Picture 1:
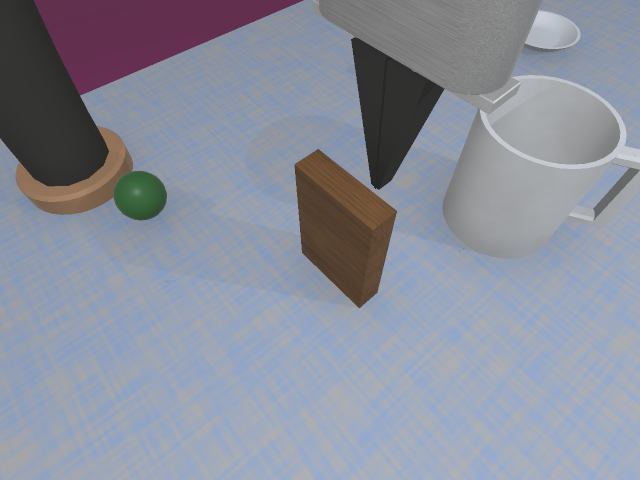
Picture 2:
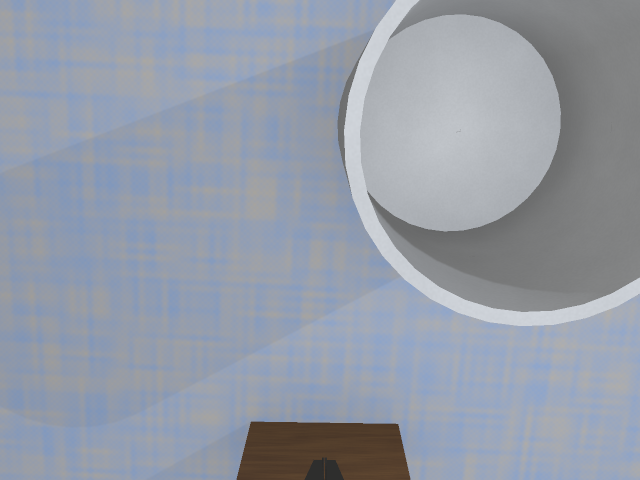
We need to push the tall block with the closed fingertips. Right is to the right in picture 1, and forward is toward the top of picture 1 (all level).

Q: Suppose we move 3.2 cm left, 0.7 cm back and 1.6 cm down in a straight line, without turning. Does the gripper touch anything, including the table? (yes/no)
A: yes
